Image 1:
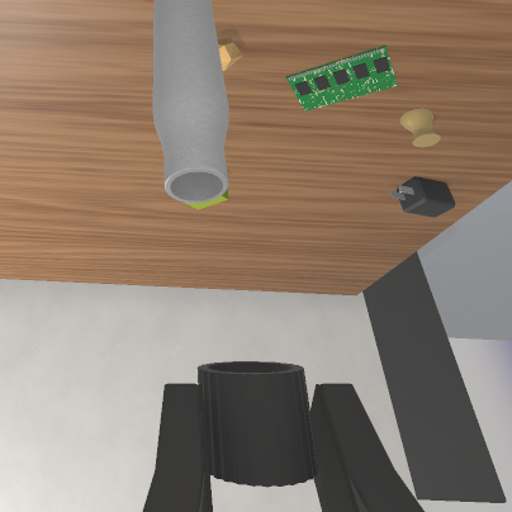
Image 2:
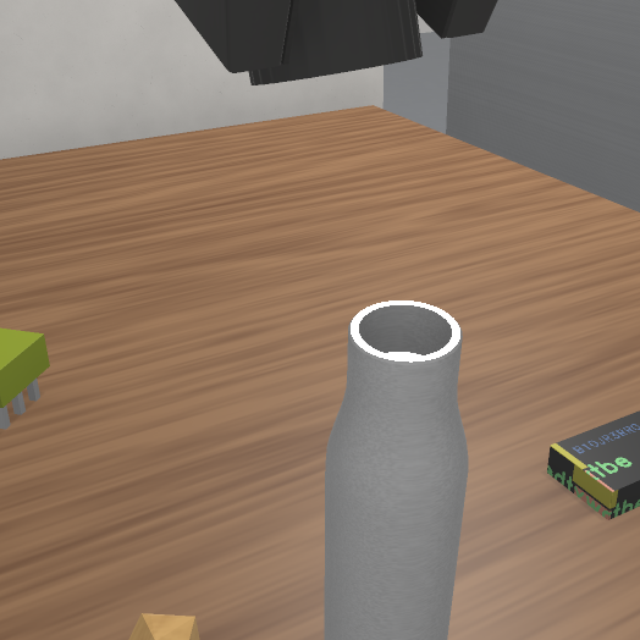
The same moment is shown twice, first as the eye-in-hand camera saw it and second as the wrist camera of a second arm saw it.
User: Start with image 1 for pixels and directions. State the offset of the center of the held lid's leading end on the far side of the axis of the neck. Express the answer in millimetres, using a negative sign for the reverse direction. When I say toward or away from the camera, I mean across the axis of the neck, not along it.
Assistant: 8.7
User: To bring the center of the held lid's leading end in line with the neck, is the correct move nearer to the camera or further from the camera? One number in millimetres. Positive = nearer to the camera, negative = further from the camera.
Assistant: 8.7
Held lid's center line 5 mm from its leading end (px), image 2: (331, 36)
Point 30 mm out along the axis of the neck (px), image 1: (204, 286)
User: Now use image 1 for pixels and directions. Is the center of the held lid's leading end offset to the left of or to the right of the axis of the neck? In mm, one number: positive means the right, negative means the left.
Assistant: 9.3
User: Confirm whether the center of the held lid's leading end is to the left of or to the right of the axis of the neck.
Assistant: Right
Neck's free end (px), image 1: (196, 187)
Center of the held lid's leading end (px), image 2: (336, 70)
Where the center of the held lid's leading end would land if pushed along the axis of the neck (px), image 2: (333, 326)
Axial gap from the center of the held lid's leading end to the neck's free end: 46.1 mm
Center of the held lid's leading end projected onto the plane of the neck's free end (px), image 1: (227, 199)
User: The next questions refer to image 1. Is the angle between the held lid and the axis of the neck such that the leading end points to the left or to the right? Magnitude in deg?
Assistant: 2° right
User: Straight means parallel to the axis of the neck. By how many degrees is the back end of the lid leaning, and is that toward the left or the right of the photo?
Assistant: 2°, toward the left.
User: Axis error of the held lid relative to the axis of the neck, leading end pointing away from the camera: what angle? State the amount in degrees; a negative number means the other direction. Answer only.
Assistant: -19
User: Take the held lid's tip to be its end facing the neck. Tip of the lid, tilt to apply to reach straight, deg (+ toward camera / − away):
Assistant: -19°
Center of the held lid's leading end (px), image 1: (249, 367)
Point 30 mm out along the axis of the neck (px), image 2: (415, 173)
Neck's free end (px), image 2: (405, 329)
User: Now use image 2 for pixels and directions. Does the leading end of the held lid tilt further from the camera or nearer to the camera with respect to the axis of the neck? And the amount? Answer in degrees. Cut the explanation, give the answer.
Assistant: 16° nearer
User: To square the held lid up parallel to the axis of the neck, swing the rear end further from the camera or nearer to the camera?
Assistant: Nearer
